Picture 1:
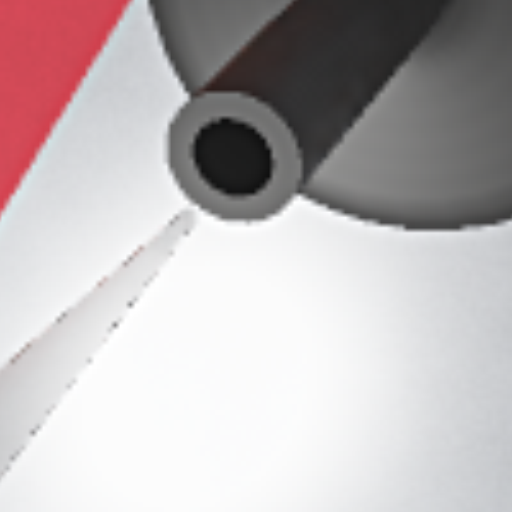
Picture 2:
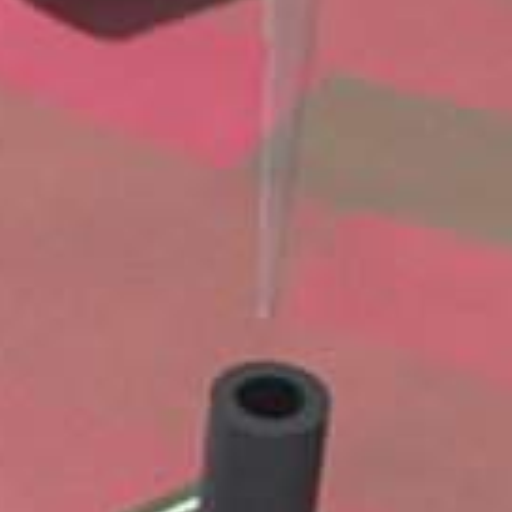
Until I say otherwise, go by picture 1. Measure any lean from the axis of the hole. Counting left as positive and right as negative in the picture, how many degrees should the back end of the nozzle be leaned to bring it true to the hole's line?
-2°
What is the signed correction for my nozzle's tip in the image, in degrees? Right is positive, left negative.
-2°
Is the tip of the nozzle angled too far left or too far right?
Too far right
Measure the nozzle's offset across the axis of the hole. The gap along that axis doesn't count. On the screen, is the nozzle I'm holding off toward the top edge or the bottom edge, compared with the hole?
bottom
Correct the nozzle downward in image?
No
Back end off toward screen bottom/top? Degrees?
Toward screen bottom, 2°
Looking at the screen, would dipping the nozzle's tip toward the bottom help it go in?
Yes
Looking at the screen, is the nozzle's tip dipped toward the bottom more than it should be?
No
